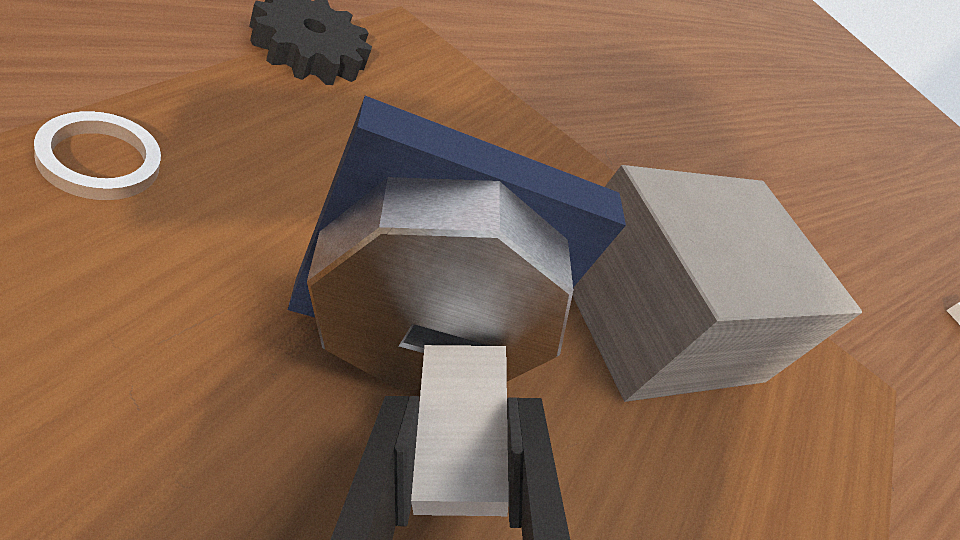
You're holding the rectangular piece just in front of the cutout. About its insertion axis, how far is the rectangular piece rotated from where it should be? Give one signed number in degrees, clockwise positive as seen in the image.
-24°

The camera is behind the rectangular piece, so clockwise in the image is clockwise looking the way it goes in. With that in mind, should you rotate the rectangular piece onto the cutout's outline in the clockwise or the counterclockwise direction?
Rotate it in the clockwise direction.

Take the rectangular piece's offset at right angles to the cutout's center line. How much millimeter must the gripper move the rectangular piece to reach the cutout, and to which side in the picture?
4 mm to the left
